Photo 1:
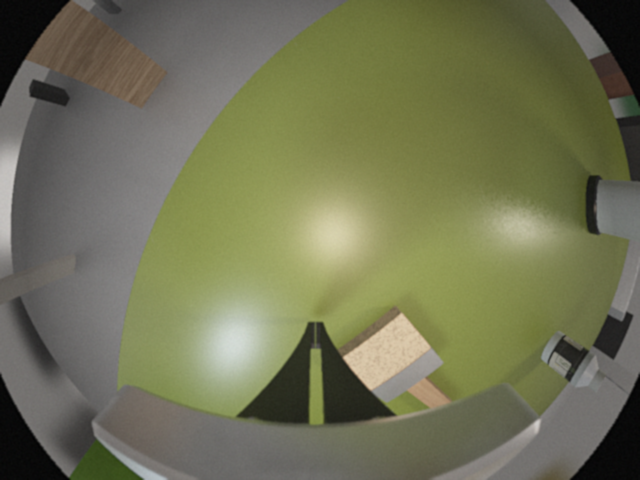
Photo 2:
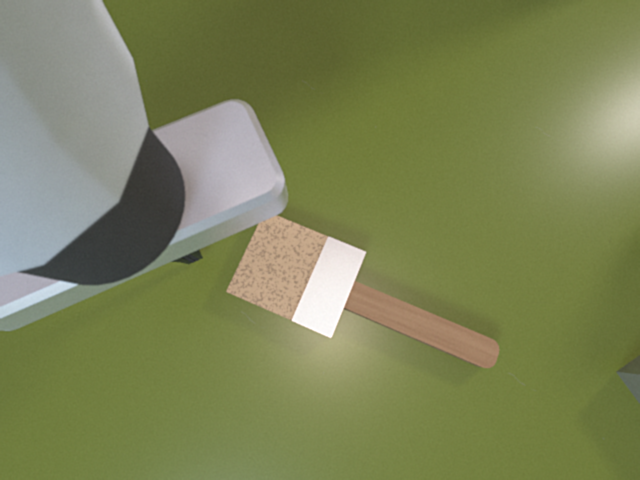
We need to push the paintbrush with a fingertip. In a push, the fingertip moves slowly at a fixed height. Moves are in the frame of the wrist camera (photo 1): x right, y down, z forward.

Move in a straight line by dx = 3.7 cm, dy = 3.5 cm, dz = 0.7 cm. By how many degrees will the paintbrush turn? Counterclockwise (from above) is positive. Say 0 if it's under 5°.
0

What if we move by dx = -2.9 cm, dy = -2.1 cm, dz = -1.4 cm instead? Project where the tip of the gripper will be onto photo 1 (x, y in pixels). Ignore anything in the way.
(264, 297)

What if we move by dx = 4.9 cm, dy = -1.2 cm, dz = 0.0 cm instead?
(391, 304)
